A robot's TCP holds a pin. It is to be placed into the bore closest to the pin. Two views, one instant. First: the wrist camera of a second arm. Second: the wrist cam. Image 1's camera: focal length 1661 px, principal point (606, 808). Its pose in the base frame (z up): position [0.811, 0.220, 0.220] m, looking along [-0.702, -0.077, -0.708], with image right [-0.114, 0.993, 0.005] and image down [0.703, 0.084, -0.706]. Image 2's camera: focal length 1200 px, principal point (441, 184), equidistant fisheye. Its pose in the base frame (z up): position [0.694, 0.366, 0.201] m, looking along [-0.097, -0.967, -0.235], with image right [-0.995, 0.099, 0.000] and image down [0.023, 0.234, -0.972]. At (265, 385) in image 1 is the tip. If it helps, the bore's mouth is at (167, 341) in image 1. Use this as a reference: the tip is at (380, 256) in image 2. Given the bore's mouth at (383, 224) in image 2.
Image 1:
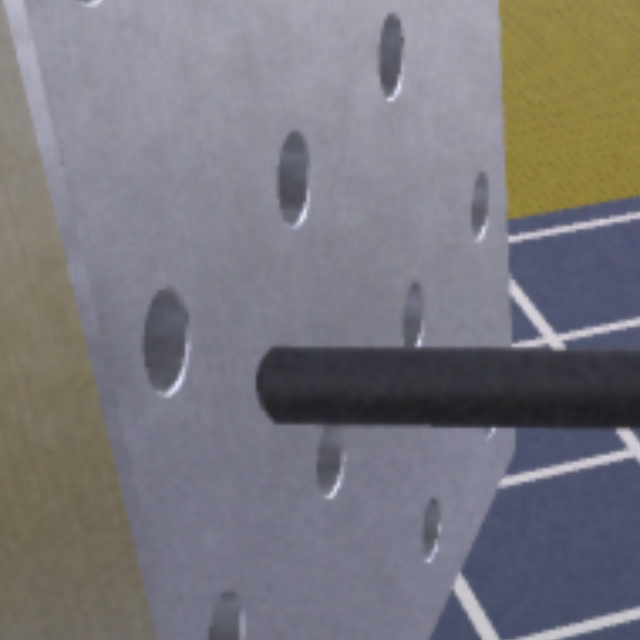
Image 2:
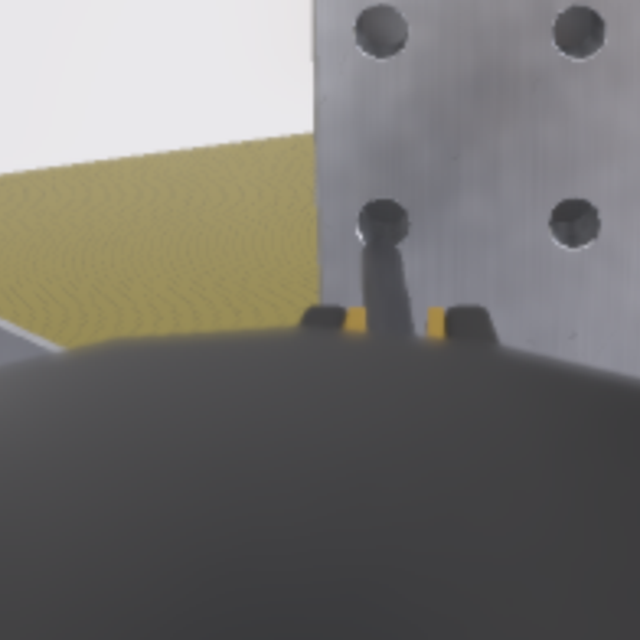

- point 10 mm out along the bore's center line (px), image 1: (275, 354)
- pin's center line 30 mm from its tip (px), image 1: (601, 389)
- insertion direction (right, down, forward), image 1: [-0.98, -0.15, 0.14]
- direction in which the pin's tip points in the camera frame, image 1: [-0.99, -0.05, 0.15]
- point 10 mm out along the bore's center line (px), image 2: (380, 240)
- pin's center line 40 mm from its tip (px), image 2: (387, 322)
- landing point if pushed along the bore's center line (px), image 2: (383, 241)
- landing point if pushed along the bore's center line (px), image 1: (173, 374)
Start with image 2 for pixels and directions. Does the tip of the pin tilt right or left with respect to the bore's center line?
left
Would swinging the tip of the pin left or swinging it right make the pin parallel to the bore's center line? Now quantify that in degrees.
right, 3°
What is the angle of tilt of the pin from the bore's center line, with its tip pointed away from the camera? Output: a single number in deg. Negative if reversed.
5
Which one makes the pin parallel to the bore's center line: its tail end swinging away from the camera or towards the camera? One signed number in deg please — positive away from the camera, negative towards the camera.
5
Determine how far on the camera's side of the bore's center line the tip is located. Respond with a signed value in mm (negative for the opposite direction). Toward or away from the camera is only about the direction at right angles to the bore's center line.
-3.2
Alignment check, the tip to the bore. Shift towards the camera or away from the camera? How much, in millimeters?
towards, 3.2 mm
